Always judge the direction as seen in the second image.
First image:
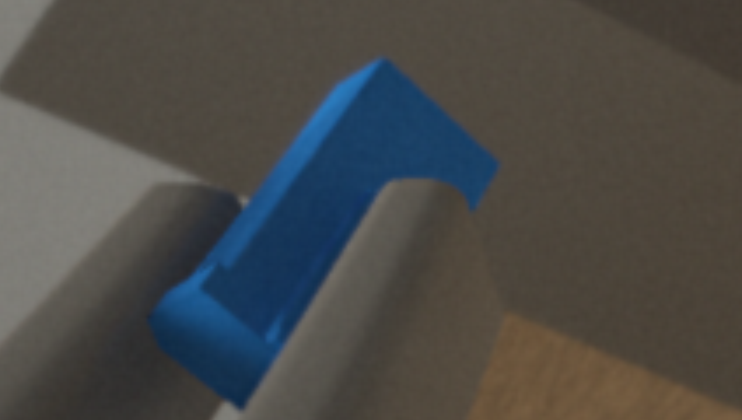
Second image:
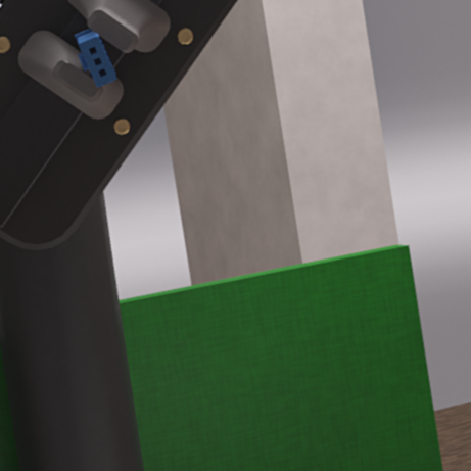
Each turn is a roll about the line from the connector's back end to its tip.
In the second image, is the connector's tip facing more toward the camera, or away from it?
toward
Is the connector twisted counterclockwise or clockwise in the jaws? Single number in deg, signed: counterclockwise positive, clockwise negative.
-32
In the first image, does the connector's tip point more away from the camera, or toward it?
away
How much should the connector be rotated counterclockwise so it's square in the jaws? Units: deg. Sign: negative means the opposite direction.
32
